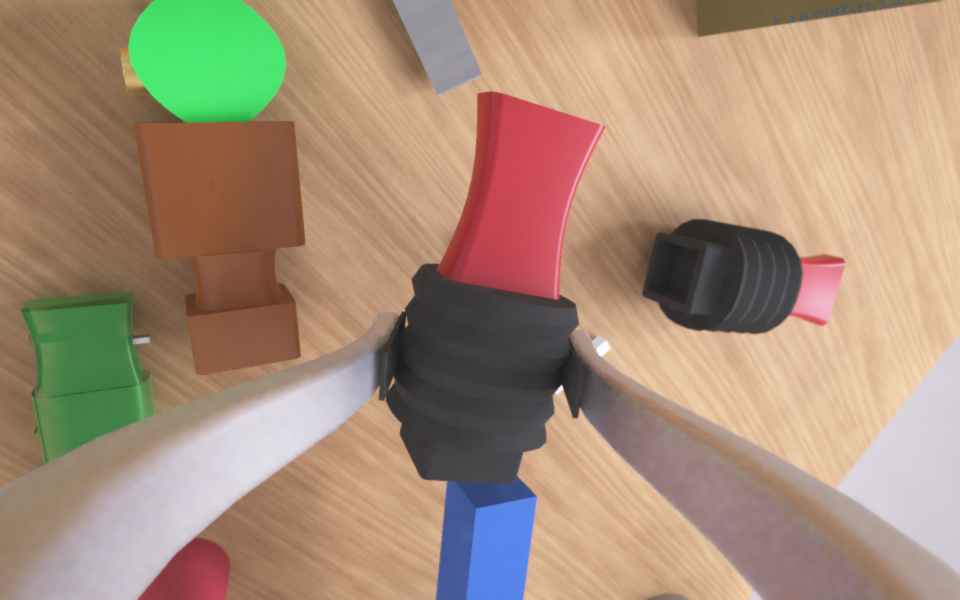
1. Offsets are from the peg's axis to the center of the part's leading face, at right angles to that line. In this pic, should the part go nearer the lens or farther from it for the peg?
Farther
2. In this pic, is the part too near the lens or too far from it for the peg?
Too near
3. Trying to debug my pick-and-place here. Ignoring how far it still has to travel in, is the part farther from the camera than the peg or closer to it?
Closer
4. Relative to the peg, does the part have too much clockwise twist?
Yes.
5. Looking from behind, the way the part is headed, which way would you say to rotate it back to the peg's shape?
Counterclockwise.
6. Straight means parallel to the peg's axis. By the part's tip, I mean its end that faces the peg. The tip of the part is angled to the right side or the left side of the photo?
It is angled to the left side.
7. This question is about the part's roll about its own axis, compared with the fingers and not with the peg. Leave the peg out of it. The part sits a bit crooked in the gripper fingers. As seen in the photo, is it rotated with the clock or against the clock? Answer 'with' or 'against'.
against
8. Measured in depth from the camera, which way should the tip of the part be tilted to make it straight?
Away from the camera
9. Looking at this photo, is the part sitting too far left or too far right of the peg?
It's sitting too far left.
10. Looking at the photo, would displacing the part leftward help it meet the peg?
No
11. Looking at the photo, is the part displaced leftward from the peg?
Yes
